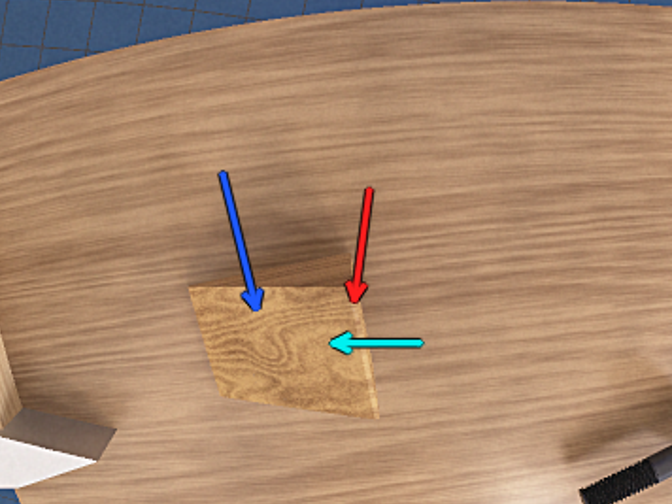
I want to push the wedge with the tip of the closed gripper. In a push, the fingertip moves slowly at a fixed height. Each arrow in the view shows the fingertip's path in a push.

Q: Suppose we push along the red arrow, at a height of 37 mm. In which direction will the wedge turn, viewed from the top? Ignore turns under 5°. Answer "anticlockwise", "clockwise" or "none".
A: clockwise

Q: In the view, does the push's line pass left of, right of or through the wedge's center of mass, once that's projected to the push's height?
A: Right of it

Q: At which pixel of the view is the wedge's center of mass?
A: (303, 335)

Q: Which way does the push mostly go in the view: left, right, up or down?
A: down
